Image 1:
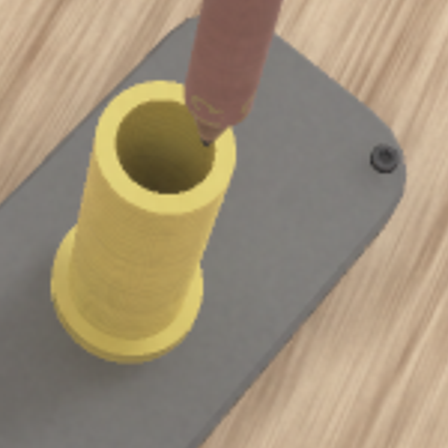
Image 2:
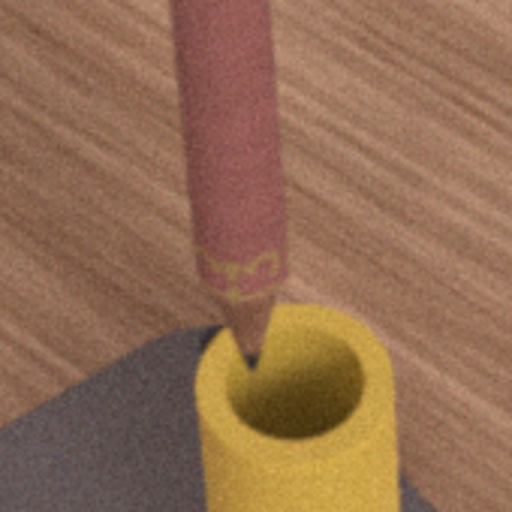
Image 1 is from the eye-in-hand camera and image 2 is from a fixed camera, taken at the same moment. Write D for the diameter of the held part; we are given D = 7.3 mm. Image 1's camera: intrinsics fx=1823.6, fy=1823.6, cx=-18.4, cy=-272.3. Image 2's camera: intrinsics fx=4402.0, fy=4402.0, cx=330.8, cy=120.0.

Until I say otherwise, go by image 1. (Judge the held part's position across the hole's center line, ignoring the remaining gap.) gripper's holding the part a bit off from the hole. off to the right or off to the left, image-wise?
to the right

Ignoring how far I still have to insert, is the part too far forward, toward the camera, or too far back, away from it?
It's too far forward.

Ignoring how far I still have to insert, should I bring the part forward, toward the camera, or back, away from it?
I should bring it back.

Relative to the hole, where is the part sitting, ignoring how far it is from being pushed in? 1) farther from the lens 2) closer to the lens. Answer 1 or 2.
2

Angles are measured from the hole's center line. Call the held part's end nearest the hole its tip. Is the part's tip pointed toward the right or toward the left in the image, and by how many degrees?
Toward the right, 2°

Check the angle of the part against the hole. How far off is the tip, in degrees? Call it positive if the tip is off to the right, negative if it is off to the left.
+2°
